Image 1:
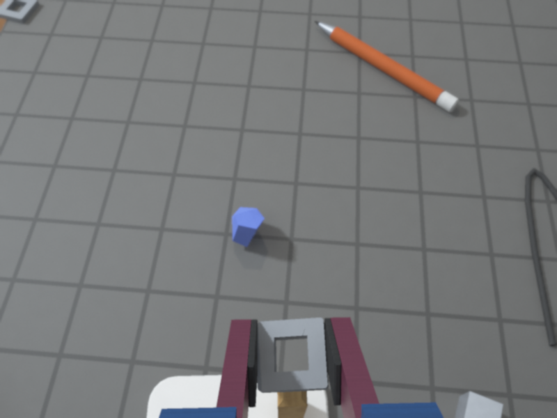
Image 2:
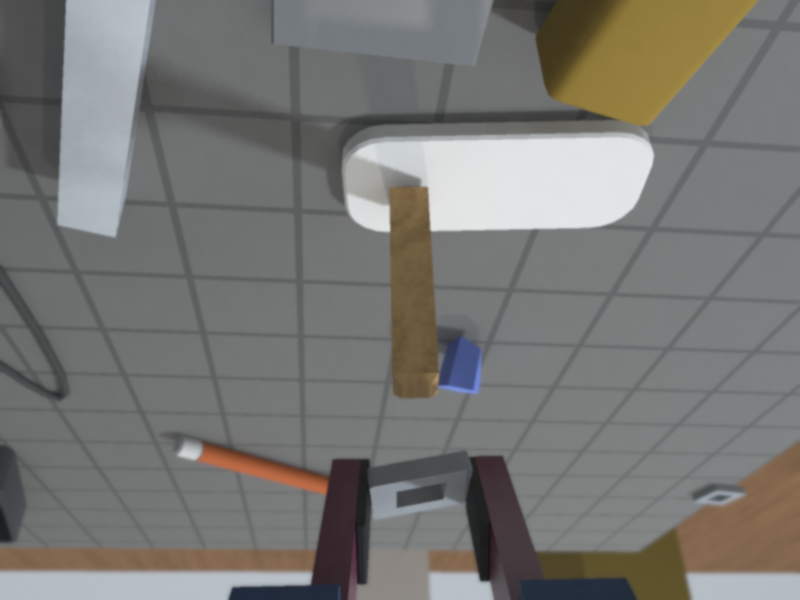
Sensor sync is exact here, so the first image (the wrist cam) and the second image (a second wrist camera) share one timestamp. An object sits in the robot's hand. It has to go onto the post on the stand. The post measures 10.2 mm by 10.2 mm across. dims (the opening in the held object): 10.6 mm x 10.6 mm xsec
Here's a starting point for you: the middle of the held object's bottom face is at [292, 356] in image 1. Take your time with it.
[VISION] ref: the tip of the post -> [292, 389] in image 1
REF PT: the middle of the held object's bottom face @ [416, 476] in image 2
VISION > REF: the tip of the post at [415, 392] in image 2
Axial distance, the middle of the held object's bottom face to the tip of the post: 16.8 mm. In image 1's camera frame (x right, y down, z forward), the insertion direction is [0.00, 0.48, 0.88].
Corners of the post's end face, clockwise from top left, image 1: [282, 380], [300, 379], [301, 399], [283, 399]
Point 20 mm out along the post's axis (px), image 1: [293, 378]
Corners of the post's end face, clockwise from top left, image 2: [401, 386], [429, 385], [429, 397], [401, 398]
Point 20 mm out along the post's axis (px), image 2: [418, 479]
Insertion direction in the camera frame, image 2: [-0.02, -0.83, 0.55]
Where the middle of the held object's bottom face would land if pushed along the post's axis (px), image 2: [414, 406]
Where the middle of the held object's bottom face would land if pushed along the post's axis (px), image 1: [291, 367]
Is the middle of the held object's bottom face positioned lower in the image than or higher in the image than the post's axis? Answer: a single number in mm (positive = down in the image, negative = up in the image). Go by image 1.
-7.4
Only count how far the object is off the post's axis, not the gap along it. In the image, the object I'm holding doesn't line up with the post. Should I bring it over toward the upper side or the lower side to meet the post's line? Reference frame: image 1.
lower
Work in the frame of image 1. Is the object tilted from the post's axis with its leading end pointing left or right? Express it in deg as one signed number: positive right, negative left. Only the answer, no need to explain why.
9
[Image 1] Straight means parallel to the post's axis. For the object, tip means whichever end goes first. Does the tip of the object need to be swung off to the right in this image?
No.
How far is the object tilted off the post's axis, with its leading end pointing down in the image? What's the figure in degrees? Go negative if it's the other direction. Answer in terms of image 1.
-1
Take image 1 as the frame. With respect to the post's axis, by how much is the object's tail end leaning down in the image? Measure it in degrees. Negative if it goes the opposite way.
1
